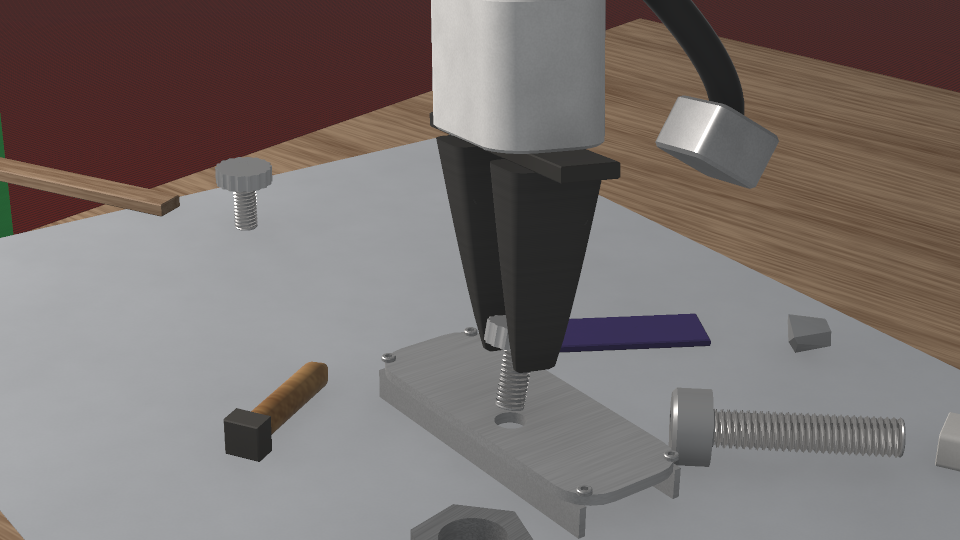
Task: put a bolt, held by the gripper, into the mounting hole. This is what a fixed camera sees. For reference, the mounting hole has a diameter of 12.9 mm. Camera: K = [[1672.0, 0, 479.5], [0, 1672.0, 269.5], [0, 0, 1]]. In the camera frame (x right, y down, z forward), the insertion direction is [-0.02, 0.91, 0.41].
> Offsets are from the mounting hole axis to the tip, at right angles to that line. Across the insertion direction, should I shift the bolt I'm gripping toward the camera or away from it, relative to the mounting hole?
I should shift it toward the camera.
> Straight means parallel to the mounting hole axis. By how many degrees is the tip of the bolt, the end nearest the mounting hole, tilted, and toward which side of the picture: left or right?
8° to the left
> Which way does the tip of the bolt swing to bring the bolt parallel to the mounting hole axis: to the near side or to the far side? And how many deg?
14 deg to the far side
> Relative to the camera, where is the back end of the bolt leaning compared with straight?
Away from the camera
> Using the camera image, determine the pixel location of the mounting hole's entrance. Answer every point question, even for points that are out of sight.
[510, 420]
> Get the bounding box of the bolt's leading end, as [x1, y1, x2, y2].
[494, 402, 523, 411]
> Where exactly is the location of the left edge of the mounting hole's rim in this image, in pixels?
[494, 419]
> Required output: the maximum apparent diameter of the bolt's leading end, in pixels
29
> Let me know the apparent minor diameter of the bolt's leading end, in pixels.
7
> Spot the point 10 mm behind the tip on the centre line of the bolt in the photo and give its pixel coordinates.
[513, 382]
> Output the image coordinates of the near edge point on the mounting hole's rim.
[510, 428]
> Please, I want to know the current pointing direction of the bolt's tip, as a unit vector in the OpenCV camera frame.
[-0.17, 0.97, 0.18]
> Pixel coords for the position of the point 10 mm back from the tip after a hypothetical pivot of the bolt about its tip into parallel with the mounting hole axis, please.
[509, 384]
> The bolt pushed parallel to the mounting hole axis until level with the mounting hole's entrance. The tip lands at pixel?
[509, 417]
